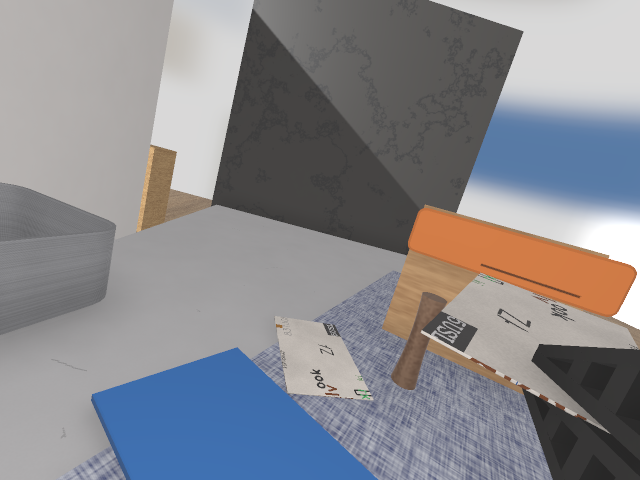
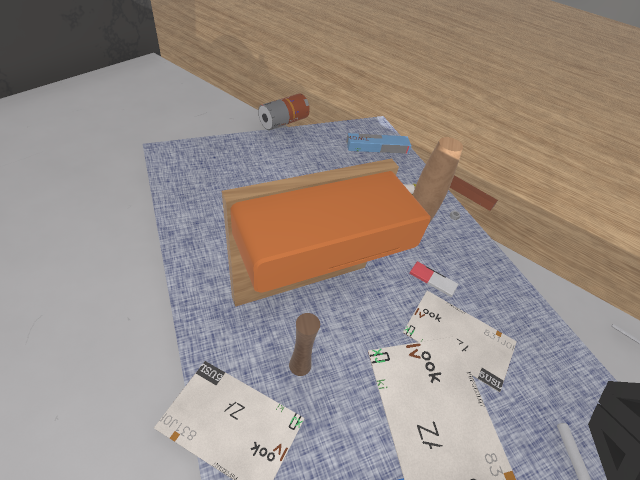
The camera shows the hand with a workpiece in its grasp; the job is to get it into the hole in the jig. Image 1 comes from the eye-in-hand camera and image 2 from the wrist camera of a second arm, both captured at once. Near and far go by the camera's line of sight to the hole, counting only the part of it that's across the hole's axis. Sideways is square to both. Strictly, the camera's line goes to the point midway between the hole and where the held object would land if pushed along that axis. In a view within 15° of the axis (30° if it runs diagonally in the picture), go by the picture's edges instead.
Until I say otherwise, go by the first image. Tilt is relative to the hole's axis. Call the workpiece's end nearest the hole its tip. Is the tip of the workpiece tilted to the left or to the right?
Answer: The tip is tilted to the right.

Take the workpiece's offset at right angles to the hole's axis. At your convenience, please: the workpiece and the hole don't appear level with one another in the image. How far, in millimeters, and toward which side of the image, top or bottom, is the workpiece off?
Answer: Toward the top, 3.7 mm

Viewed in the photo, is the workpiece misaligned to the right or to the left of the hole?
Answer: Left

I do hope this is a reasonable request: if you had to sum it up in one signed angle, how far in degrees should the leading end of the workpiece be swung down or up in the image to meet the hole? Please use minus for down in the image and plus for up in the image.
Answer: -2.4°

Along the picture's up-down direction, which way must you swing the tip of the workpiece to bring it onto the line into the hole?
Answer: Downward

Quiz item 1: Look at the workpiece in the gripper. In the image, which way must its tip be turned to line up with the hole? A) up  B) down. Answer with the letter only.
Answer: B
